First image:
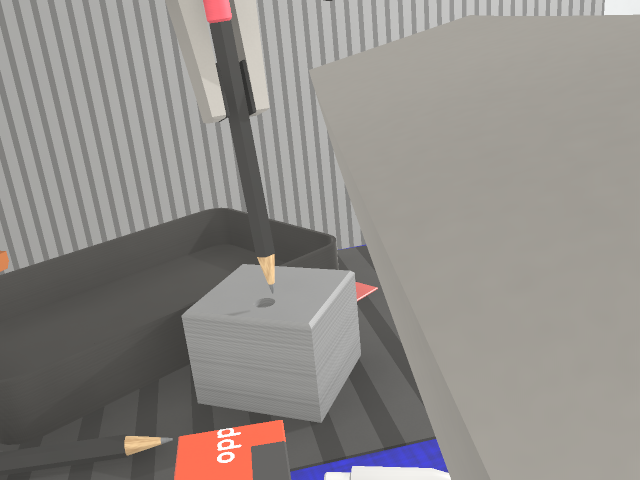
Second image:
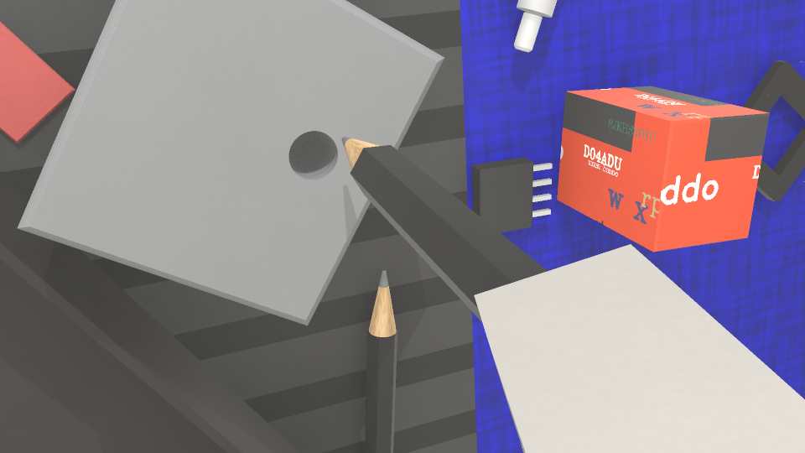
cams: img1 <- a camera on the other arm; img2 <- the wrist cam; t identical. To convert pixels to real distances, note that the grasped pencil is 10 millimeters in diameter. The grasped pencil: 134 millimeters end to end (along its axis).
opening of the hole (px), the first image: (264, 302)
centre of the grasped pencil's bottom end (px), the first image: (273, 292)
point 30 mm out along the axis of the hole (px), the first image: (256, 244)
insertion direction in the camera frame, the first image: [0.09, 0.93, 0.34]
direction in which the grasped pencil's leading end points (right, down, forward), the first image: [0.15, 0.92, 0.37]
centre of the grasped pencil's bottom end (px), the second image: (344, 139)
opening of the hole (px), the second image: (313, 155)
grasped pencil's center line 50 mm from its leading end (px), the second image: (447, 235)
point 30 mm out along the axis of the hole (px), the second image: (354, 196)
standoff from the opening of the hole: 7 mm
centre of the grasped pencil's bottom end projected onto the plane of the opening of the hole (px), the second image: (335, 132)
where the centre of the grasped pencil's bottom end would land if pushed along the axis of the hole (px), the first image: (274, 305)

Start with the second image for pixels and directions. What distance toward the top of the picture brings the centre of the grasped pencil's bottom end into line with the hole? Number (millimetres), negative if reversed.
-5

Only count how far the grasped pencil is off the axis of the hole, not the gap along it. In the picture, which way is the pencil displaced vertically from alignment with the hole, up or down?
Up

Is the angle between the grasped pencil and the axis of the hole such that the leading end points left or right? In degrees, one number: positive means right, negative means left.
-1.1

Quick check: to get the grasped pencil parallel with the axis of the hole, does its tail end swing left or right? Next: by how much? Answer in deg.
left, 1.1°

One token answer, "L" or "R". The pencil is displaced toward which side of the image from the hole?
R

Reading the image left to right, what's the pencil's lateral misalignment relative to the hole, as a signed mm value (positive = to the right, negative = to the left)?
+5 mm

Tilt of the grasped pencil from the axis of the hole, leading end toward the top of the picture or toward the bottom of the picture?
up
